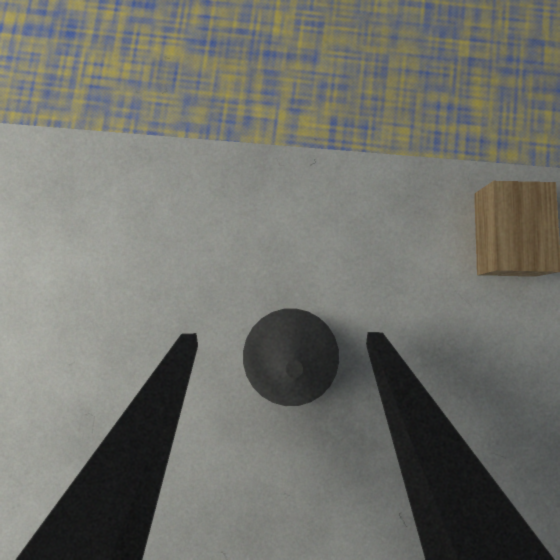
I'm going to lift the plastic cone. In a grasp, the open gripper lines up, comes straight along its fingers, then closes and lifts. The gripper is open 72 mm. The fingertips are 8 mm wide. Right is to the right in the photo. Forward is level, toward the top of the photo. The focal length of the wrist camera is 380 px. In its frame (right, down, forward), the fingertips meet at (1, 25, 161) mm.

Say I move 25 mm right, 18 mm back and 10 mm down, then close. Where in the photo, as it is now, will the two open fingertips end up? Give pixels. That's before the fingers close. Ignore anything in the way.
(257, 378) and (419, 377)

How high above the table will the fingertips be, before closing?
21 mm

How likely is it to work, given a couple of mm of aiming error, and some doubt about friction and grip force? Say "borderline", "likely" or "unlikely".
unlikely
